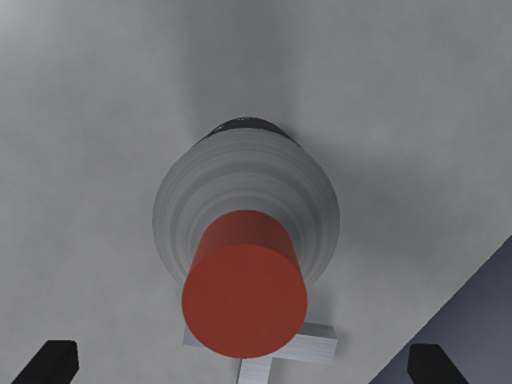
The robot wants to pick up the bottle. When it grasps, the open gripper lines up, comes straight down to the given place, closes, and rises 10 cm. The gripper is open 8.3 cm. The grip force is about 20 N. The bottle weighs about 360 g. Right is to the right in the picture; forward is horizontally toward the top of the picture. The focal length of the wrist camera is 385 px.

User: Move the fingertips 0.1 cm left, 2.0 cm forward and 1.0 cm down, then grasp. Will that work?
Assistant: Yes

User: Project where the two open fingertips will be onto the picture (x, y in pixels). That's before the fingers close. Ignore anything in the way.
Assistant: [81, 265] and [394, 269]

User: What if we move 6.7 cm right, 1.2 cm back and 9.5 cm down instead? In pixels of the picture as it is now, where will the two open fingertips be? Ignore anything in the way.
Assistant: [297, 252] and [461, 254]

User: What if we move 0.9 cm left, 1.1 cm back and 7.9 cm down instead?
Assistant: [137, 263] and [318, 266]

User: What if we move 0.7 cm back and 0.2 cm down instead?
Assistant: [84, 376] and [402, 378]

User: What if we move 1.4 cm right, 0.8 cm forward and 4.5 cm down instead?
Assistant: [170, 254] and [399, 258]

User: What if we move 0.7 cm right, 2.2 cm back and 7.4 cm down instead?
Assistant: [170, 292] and [353, 294]
